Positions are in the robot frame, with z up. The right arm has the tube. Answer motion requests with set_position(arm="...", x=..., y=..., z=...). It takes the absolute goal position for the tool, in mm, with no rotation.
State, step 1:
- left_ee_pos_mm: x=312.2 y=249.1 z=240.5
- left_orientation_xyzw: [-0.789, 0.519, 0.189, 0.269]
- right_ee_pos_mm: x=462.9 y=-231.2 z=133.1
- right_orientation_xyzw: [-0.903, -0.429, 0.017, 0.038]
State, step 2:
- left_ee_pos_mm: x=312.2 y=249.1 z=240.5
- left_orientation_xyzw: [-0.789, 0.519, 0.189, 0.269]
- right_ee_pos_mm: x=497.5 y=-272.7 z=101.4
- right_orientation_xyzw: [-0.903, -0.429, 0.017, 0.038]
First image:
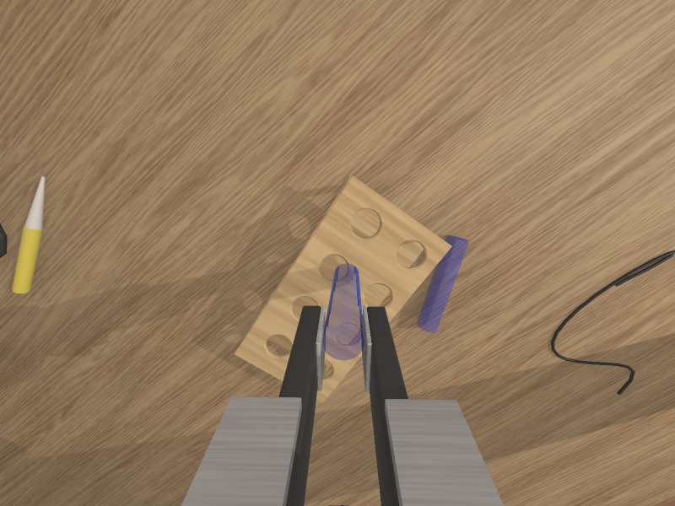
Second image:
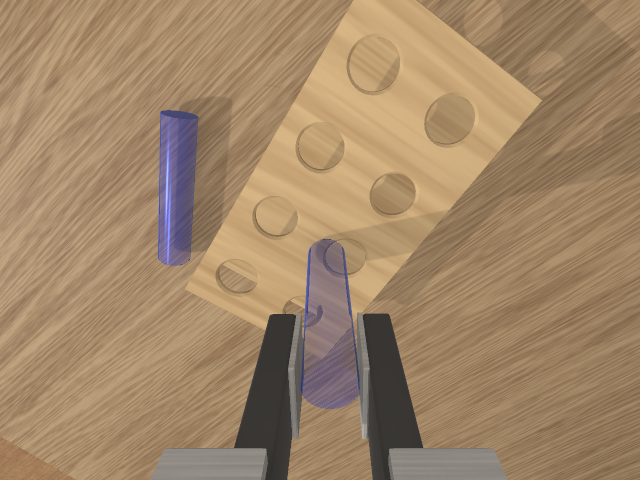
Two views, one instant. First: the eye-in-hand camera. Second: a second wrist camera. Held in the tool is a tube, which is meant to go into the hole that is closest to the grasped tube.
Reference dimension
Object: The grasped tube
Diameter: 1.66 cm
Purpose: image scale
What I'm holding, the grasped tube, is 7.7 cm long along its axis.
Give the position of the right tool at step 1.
x=462.9 y=-231.2 z=133.1
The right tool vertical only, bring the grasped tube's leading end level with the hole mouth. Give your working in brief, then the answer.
Now at x=497.5 y=-272.7 z=101.4
Move by x=0.0 y=0.0 z=-1.6
x: 497.5 + 0.0 = 497.5
y: -272.7 + 0.0 = -272.7
z: 101.4 - 1.6 = 99.8
So: set_position(arm="right", x=497.5, y=-272.7, z=99.8)
